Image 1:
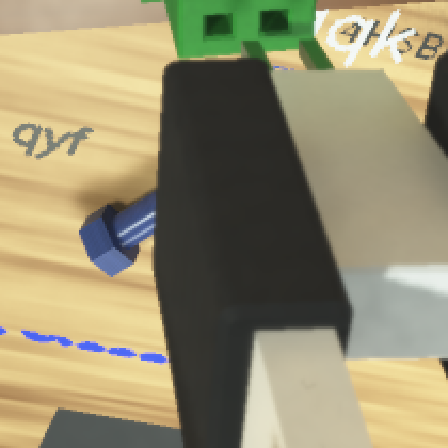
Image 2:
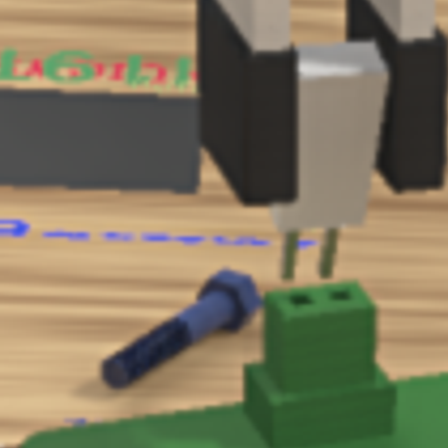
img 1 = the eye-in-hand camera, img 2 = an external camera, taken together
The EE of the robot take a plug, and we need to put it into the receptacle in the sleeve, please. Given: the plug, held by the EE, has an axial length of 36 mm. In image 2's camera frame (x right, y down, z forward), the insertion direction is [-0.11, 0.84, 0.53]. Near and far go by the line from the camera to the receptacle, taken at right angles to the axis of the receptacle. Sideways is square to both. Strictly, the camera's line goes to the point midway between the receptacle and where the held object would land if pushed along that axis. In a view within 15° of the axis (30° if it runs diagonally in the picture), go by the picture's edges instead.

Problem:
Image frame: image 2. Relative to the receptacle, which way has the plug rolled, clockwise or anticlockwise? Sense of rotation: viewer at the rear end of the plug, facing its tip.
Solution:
Clockwise
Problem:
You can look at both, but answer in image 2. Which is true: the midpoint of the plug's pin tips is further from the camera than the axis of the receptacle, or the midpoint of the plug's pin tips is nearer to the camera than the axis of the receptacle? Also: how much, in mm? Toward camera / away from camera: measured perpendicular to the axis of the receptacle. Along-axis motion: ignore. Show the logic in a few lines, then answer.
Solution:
Image 2: tip at (305, 275), receptacle at (320, 296)
Image 1: tip at (278, 47), receptacle at (247, 24)
Let g be the gap along the axis, d the offset away from image 2's camera, and s the offset to the right in image 2
s ≈ -1.9 mm
In image 2 it looks 2.6 mm out along the axis: 0.89 g + 0.46 d = 2.6
In image 1 it looks 1.9 mm across the axis (right is positive): -0.58 d - 0.81 s = 1.9
Solving: g = 3.2 mm, d = -0.6 mm
Final answer: Nearer, 0.6 mm
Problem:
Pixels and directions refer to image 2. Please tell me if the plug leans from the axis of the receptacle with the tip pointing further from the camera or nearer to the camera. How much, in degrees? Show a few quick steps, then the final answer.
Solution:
If it were straight, the plug would be seen about 63° from end-on
It's seen about 49° from end-on
Its rear end leans 63 - 49 = 14° nearer to the camera, so its tip points further from the camera
Final answer: Further, 14°
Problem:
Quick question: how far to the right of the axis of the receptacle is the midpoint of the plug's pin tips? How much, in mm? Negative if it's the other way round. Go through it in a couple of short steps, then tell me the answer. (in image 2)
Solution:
Tip at (305, 275), receptacle at (320, 296)
Gap along the axis ≈ 3.3 mm
Pushed straight in, it lands at (305, 298)
Its miss has a component of 15.4 px to the left
Scale that way ≈ 7.97 px/mm
Offset = 15.4 / 7.97 = 1.9 mm
Final answer: -1.9
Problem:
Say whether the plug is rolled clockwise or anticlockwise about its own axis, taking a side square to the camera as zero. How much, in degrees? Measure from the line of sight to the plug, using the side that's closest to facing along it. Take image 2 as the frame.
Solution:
Can't tell exactly from this view: probably between 5° anticlockwise and 43° anticlockwise. I'd look again from closer, or from another side.
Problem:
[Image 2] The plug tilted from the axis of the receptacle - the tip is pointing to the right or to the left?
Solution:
Left
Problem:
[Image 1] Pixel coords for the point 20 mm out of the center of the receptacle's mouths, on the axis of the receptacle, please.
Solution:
(306, 197)
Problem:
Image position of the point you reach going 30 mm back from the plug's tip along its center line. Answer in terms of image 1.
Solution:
(391, 255)
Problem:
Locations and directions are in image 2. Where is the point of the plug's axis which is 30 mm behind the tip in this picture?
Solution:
(332, 94)
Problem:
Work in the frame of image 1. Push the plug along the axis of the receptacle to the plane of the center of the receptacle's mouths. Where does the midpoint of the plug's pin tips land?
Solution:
(269, 23)
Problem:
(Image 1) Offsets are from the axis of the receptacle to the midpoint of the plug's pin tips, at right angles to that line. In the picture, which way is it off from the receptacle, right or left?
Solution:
right
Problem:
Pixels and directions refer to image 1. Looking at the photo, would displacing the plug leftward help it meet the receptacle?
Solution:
Yes
